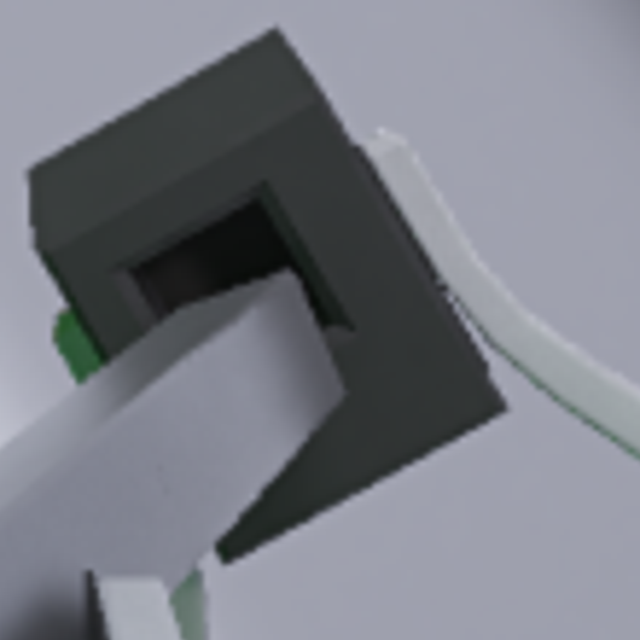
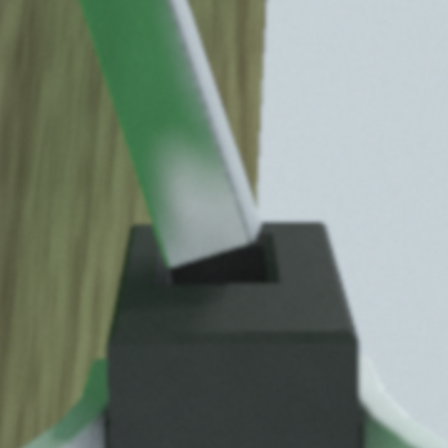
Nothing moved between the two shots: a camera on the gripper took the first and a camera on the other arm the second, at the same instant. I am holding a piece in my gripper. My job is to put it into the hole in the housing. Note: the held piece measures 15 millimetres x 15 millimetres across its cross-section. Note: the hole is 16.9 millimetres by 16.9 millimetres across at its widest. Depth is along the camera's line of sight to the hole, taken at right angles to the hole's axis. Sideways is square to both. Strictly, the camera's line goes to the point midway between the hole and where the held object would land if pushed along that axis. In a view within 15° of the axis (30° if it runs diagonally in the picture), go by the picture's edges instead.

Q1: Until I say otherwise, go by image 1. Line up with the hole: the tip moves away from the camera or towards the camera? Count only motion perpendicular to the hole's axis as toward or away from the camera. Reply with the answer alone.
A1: towards
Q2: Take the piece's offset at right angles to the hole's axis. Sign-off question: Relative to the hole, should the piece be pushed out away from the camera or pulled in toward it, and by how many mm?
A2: In toward the camera, 5.1 mm
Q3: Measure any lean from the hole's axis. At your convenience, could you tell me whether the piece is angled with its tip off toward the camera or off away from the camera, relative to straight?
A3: Away
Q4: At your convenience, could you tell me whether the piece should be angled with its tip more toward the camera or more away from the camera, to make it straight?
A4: Toward
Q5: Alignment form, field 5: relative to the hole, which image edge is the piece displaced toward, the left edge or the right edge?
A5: Right edge
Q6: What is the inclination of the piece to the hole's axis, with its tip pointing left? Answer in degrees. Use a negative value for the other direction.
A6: -20
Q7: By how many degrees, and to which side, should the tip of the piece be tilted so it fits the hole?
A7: 20° to the left
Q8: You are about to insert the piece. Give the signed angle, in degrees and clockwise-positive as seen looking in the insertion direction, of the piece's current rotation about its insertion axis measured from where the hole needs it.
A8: +6°
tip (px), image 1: [258, 354]
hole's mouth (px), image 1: [232, 301]
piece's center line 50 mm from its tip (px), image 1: [109, 492]
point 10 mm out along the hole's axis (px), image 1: [242, 329]
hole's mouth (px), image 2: [216, 257]
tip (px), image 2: [215, 244]
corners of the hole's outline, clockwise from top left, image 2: [169, 237], [263, 236], [268, 278], [165, 280]
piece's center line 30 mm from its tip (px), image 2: [158, 72]
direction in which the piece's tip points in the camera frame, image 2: [0.32, 0.95, -0.07]
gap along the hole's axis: 4.6 mm
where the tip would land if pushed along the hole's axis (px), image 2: [215, 270]
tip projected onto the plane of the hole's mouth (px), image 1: [254, 341]
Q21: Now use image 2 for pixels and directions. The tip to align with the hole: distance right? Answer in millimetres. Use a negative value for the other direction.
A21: +0.2
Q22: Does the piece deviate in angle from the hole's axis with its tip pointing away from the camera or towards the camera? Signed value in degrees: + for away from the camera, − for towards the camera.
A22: -14
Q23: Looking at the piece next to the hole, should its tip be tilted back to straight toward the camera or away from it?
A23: Its tip should be tilted back away from the camera.
